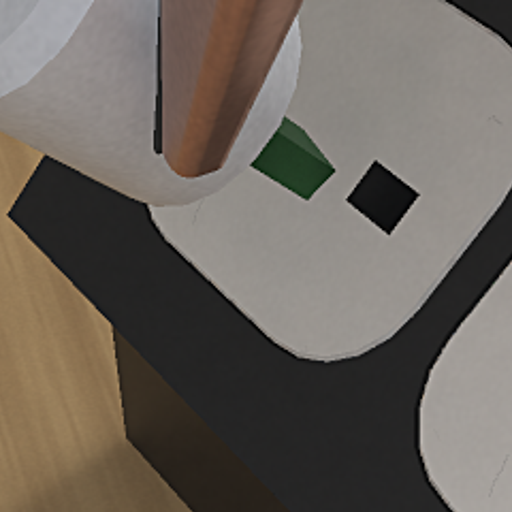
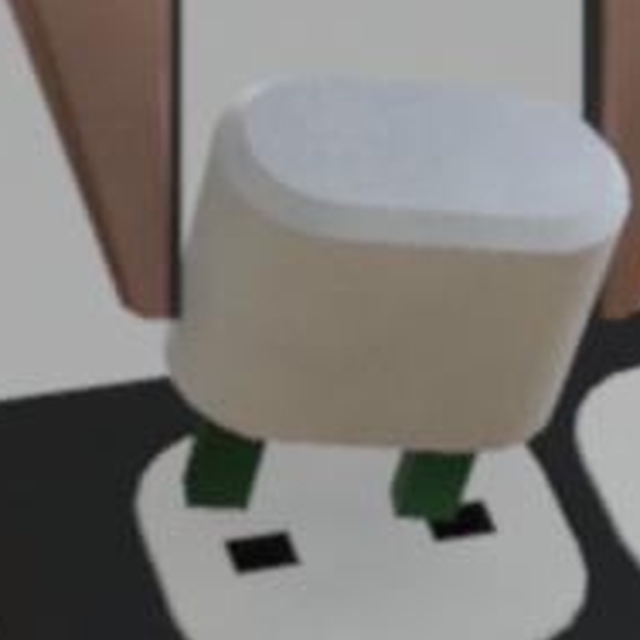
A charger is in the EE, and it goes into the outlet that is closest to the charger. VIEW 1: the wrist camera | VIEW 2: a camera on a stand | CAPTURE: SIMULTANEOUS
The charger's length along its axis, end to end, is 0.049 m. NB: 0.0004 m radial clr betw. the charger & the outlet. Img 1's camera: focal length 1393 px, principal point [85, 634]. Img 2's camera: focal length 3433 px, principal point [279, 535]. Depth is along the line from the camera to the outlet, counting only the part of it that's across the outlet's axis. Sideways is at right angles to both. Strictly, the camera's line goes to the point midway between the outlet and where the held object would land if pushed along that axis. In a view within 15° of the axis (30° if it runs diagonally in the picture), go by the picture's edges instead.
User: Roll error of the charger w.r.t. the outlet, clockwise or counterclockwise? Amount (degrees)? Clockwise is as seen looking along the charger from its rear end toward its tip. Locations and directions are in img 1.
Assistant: Clockwise, 11°

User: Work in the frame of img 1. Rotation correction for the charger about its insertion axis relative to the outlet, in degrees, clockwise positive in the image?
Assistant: -11

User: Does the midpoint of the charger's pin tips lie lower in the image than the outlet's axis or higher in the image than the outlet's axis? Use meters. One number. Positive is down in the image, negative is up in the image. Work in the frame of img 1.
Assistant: -0.0005

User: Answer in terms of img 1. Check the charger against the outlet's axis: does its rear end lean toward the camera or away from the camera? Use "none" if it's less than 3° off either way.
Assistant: Toward

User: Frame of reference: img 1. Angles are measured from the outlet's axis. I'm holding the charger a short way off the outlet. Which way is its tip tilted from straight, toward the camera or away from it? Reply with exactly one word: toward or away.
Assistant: away

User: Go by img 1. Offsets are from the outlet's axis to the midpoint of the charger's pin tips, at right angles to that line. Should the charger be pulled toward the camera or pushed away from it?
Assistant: pulled

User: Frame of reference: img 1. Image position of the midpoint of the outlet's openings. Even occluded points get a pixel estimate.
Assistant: [316, 145]

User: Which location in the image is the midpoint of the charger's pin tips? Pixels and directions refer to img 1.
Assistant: [252, 96]

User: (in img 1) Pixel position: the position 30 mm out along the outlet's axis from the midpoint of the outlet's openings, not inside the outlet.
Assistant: [138, 23]

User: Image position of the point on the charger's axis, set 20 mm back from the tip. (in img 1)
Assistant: [143, 20]

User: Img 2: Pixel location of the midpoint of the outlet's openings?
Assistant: [361, 536]

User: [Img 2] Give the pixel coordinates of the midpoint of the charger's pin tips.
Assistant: [317, 503]

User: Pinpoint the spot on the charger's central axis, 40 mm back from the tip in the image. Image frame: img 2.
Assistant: [407, 217]

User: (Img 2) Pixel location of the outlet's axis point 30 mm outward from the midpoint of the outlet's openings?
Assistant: [403, 337]

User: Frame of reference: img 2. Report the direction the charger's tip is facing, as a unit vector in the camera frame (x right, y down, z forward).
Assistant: [-0.20, 0.67, 0.71]

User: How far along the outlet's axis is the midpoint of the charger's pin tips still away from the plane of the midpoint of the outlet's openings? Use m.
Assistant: 0.0063 m

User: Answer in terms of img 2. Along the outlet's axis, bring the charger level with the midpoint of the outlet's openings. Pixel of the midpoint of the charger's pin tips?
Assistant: [309, 543]

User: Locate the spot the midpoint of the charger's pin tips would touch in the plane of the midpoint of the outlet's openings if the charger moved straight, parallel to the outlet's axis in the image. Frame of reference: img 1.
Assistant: [286, 118]

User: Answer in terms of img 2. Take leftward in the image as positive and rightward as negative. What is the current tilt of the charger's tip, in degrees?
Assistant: 4°
